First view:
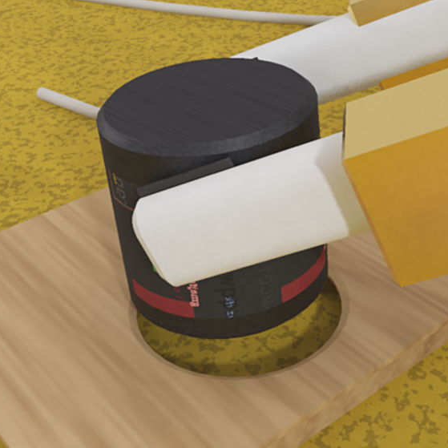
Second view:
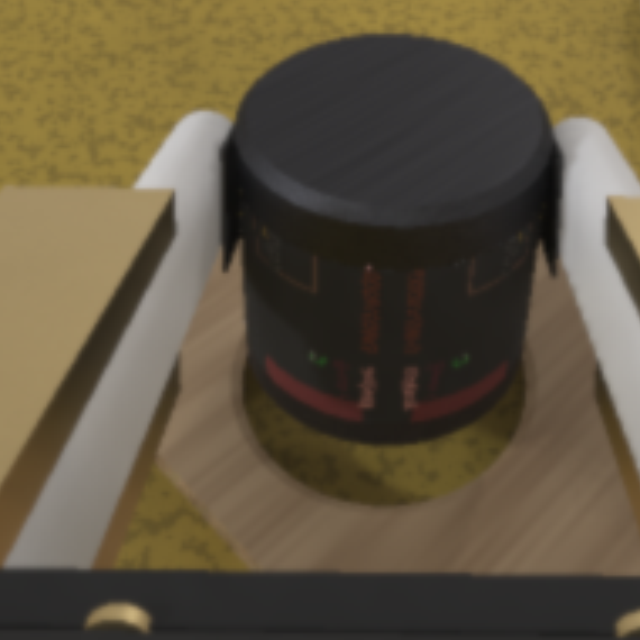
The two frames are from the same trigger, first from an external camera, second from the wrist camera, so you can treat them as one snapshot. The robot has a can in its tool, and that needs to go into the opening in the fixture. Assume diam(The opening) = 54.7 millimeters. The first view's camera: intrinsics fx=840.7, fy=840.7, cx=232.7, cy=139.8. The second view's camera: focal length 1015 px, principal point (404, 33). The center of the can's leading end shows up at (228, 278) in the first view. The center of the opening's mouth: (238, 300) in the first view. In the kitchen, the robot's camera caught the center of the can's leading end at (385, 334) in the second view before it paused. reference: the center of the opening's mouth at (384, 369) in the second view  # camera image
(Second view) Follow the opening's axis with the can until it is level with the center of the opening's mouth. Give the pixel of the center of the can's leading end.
(384, 360)
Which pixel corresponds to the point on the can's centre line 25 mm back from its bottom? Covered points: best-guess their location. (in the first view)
(218, 196)
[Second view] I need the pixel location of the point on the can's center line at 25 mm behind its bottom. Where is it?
(389, 235)
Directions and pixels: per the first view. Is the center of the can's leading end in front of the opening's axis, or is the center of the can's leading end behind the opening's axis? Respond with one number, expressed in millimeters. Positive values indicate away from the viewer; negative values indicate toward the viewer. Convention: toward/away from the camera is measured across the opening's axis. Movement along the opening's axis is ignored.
0
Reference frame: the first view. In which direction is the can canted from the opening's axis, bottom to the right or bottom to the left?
right
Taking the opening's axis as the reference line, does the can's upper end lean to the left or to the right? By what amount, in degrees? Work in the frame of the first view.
3 degrees left
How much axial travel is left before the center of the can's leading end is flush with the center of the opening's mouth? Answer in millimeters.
7 mm
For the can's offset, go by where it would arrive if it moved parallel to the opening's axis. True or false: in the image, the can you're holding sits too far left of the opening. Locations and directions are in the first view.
True
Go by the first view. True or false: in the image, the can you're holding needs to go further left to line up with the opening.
False
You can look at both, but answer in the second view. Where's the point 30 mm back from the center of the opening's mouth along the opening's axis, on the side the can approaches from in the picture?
(388, 259)
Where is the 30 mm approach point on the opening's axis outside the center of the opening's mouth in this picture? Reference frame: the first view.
(232, 205)
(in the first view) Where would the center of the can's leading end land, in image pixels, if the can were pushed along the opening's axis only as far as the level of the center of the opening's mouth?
(230, 300)
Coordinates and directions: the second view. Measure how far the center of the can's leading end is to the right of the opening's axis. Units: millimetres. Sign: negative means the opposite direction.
0
